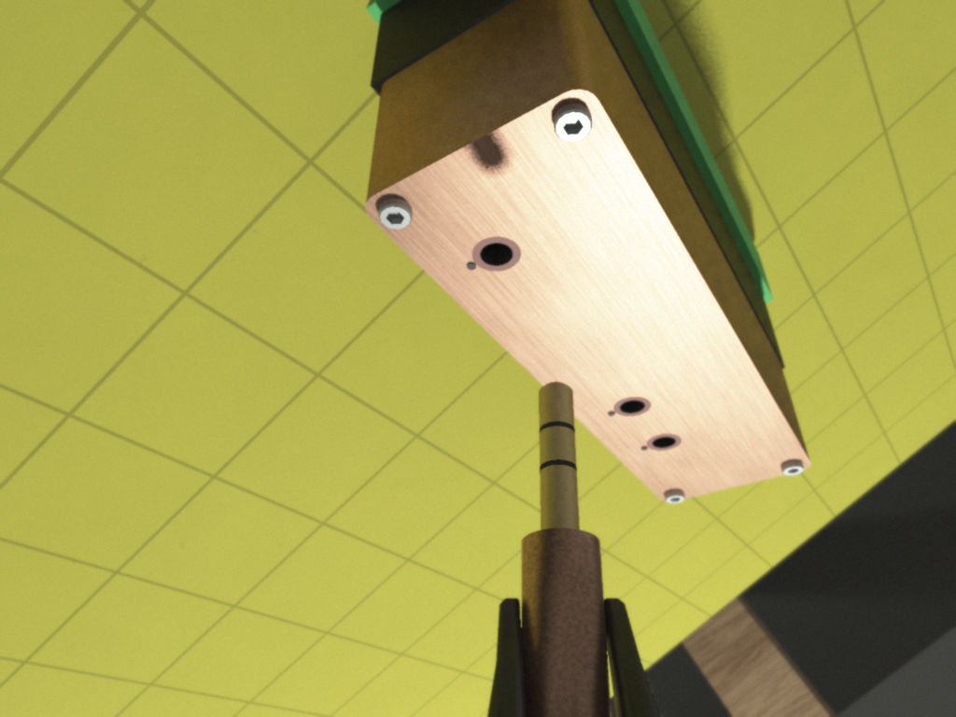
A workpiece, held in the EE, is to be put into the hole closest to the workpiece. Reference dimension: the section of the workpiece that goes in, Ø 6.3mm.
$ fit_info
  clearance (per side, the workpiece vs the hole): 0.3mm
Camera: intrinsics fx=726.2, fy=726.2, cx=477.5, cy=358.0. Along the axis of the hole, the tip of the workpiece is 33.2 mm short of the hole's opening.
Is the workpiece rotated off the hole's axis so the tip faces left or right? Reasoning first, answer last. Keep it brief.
Tip at (555, 388)
50 mm back along its center line: (564, 675)
If it were straight, that would be at (577, 675)
The difference has a component of 12.4 px left
At about 6.91 px/mm, that's 12.4 / 6.91 = 1.8 mm
Its rear end leans asin(1.8 / 50) = 2° that way, so its tip points right
So: Right
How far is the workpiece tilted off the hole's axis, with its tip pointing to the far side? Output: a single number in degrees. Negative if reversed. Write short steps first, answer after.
If it were straight, the workpiece would be seen about 57° from end-on
It's seen about 57° from end-on
Its rear end leans 57 - 57 = 0°
So: 0
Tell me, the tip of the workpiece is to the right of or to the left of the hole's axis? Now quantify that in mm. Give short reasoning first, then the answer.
Tip at (555, 388), hole at (496, 254)
Gap along the axis ≈ 33.2 mm
Pushed straight in, it lands at (545, 257)
Its miss has a component of 49.1 px right
Scale that way ≈ 4.73 px/mm
Offset = 49.1 / 4.73 = 10.4 mm
So: 10.4 mm right
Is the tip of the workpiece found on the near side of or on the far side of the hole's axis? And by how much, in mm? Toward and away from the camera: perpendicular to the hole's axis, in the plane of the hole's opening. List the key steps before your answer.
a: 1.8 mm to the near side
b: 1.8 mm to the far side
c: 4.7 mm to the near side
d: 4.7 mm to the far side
Tip at (555, 388), hole at (496, 254)
Gap along the axis ≈ 33.2 mm
Pushed straight in, it lands at (545, 257)
Its miss has a component of 6.1 px to the far side
Scale that way ≈ 3.3 px/mm
Offset = 6.1 / 3.3 = 1.8 mm
So: b
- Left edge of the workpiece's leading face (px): (543, 388)
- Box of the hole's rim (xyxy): [480, 242, 513, 265]
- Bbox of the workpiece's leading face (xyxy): [543, 381, 567, 394]
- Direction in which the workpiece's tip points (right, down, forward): [0.04, -0.81, 0.58]
